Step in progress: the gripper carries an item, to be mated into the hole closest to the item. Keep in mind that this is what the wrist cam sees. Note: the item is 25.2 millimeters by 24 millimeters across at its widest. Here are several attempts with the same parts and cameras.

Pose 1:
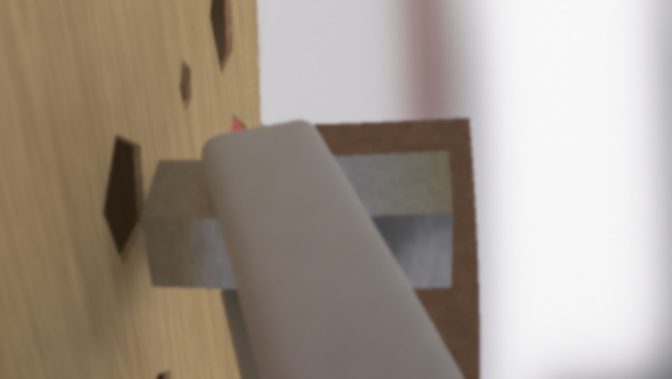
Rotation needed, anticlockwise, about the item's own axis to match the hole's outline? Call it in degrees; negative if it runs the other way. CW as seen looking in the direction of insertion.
21
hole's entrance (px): (126, 196)

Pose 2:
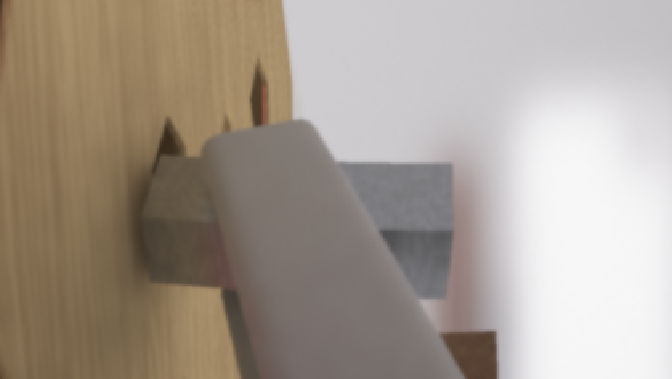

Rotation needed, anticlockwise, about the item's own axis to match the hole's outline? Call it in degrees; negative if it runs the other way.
-1
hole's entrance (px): (171, 177)

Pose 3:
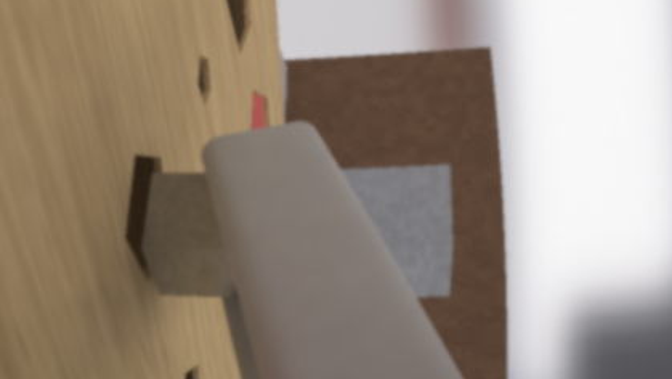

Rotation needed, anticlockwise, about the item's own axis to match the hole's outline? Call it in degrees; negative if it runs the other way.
6
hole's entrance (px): (148, 212)

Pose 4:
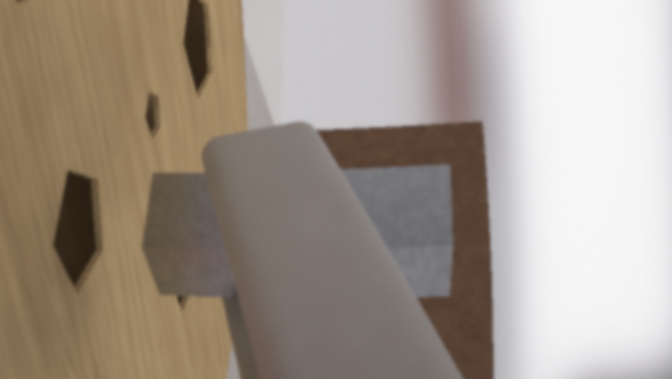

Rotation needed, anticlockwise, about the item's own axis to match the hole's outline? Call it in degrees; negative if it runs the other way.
0
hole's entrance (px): (80, 227)

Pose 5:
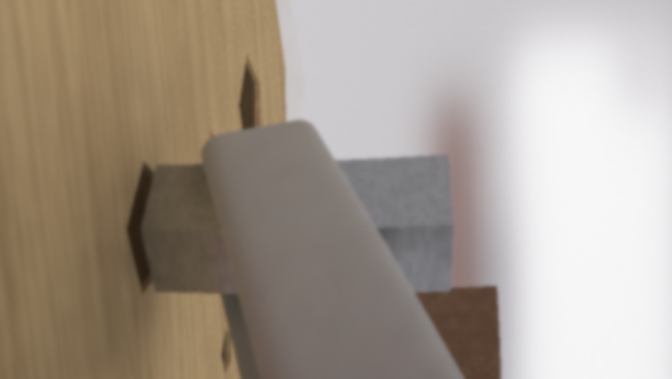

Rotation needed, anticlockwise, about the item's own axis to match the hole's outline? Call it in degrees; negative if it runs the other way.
0
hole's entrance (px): (149, 227)

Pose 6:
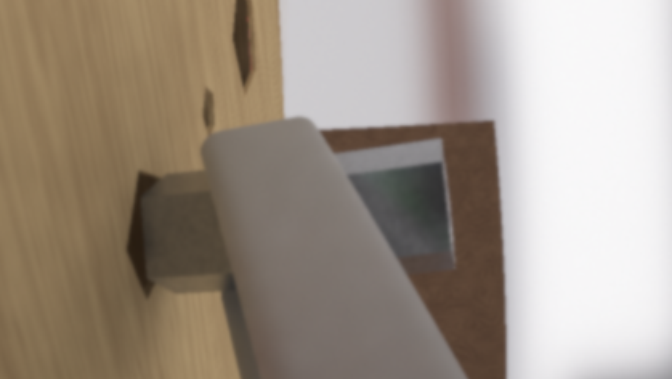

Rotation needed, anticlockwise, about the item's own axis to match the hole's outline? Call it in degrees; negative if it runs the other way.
-23
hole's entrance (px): (149, 230)

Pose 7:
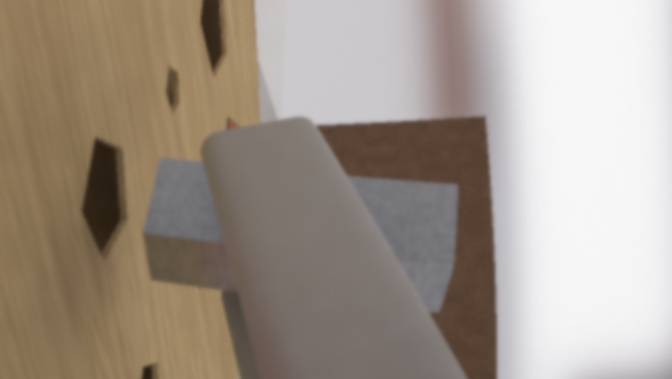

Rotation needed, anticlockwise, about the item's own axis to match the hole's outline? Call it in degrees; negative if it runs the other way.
0
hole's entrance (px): (107, 195)

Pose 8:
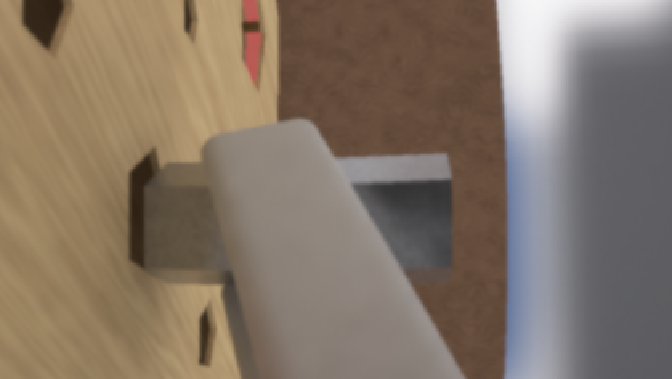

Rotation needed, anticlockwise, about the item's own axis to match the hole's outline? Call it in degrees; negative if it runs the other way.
0
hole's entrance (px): (148, 212)
